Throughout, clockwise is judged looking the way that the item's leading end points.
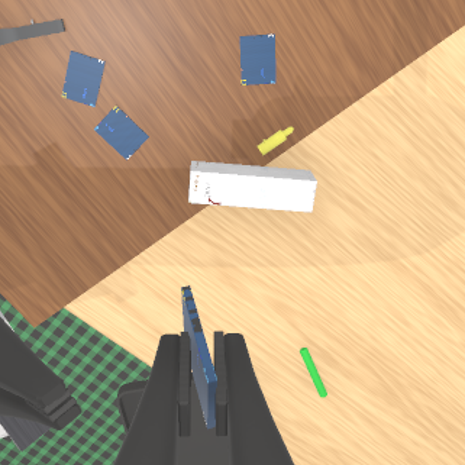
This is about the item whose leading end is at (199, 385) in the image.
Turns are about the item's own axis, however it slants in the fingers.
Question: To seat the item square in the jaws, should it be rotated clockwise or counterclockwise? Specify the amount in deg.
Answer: 14.0 degrees clockwise

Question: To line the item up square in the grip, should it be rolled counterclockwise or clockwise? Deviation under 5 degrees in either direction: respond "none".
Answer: Clockwise
